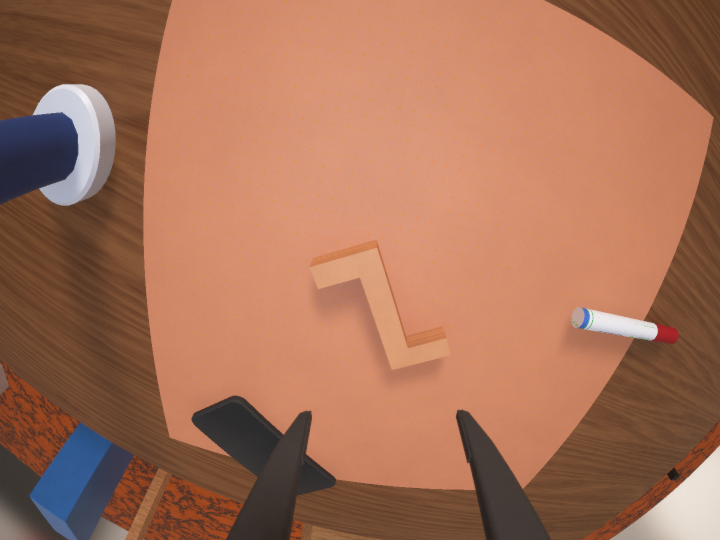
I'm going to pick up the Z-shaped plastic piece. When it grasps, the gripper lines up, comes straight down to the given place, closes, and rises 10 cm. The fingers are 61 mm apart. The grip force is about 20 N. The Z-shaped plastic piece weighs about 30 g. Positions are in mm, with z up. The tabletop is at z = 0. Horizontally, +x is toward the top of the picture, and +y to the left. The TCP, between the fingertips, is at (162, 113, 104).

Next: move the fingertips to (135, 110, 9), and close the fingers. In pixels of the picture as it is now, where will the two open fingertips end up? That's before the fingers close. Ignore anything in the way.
(338, 338) and (426, 338)

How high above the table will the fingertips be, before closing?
9 mm

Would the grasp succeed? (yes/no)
no

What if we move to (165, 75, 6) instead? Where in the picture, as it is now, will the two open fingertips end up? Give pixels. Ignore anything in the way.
(390, 299) and (480, 298)

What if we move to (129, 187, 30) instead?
(224, 358) and (312, 363)

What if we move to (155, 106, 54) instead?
(337, 355) and (448, 355)

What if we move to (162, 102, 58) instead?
(345, 351) and (460, 349)

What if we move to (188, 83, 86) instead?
(384, 341) and (521, 337)

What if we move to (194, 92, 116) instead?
(361, 375) and (532, 368)

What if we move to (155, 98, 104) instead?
(348, 425) and (486, 420)

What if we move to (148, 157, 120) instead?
(212, 451) and (352, 464)
